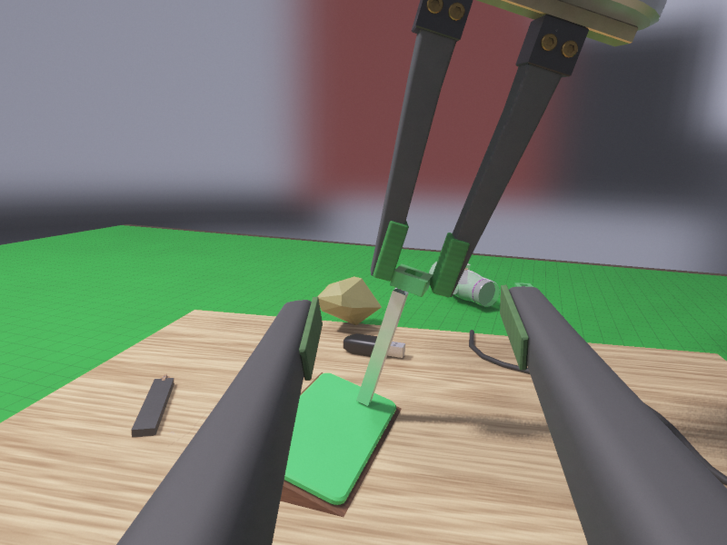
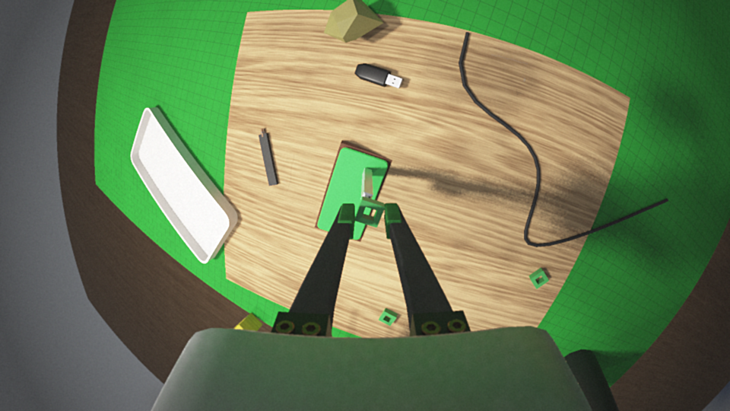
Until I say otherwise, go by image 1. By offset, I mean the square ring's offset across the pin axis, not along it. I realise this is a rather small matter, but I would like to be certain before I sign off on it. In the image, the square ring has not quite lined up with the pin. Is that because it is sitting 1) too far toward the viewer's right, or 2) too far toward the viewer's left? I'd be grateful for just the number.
1

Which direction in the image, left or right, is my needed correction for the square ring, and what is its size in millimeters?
Left, 3 mm

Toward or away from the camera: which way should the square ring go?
Away from the camera

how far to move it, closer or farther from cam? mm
farther, 6 mm
